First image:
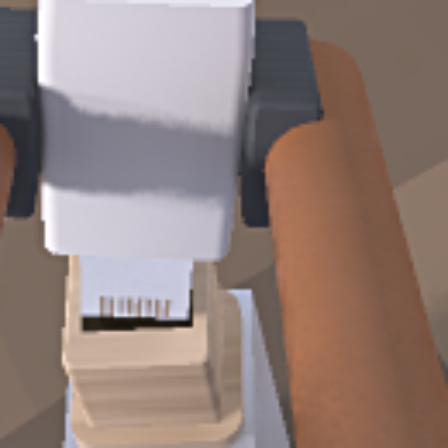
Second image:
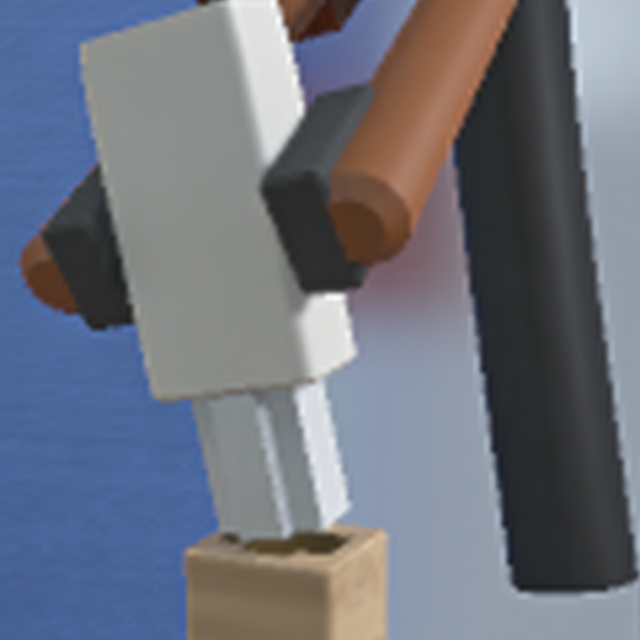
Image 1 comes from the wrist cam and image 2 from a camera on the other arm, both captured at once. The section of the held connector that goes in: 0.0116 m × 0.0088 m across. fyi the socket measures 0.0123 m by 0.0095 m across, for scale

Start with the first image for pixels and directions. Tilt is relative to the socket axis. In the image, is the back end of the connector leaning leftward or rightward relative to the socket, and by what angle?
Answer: Rightward, 10°

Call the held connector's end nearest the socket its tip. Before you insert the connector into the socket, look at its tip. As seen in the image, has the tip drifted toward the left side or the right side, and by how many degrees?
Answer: The left side, 10 degrees
